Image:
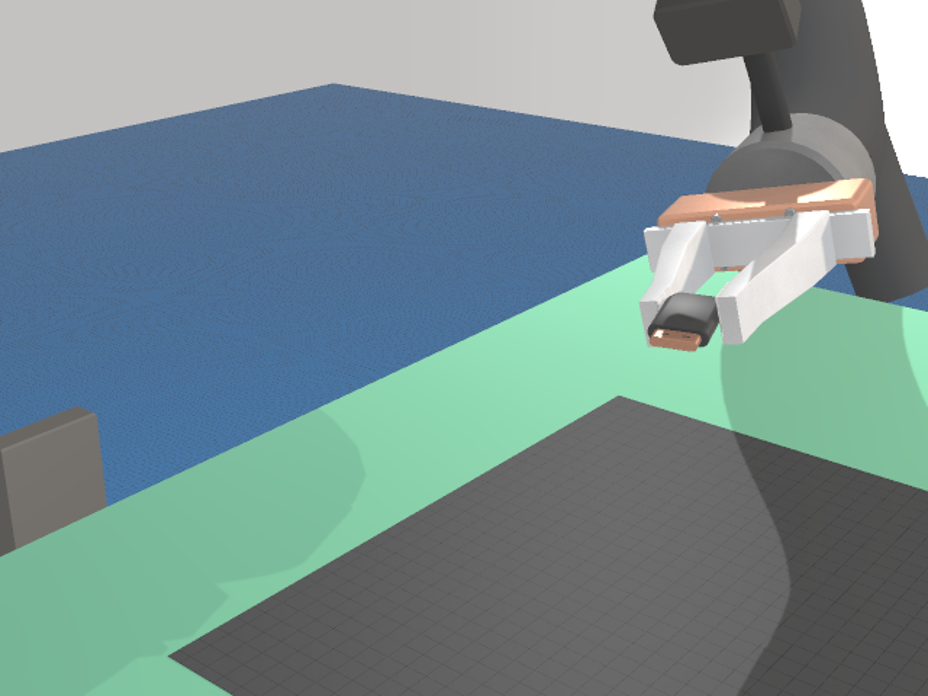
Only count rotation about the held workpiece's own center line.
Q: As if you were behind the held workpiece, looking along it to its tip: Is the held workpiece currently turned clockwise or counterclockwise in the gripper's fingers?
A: counterclockwise

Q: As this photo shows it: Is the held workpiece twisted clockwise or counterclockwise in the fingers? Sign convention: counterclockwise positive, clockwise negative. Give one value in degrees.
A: -13

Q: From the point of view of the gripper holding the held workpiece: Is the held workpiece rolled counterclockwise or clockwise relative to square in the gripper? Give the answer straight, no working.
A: counterclockwise

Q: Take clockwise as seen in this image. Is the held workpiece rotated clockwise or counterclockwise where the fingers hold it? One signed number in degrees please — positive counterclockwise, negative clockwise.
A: -13
